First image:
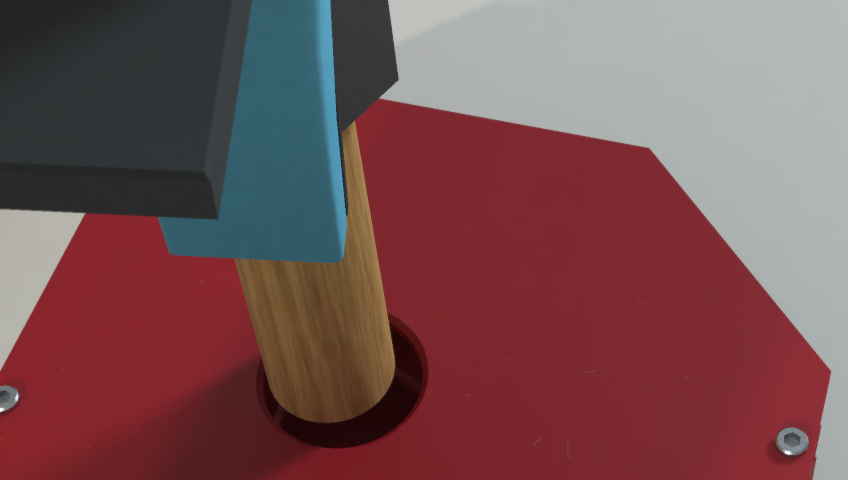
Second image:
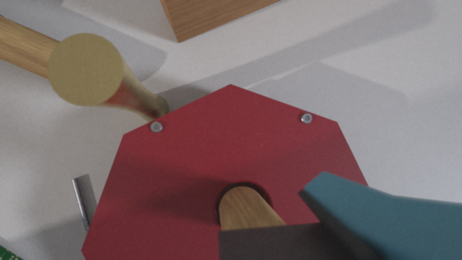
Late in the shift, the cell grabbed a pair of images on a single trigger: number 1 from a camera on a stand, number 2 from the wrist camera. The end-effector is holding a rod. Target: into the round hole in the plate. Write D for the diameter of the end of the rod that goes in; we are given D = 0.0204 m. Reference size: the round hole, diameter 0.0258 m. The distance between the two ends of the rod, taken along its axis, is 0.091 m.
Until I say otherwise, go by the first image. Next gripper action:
It's lined up and straight, so push it straight in.
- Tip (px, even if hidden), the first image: [332, 374]
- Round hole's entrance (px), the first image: [341, 375]
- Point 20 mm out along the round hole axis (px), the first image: [326, 303]
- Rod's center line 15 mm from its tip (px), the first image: [320, 321]
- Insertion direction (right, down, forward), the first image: [0.08, 0.61, 0.79]
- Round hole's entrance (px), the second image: [243, 210]
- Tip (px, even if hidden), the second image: [241, 208]
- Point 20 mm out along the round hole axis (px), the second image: [249, 223]
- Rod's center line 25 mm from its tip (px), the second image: [248, 224]
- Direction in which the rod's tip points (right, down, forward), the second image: [-0.07, 0.04, 1.00]
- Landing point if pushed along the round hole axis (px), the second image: [241, 208]
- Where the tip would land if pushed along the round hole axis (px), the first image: [332, 375]
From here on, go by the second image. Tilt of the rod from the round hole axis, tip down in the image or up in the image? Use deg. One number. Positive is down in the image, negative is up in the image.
0
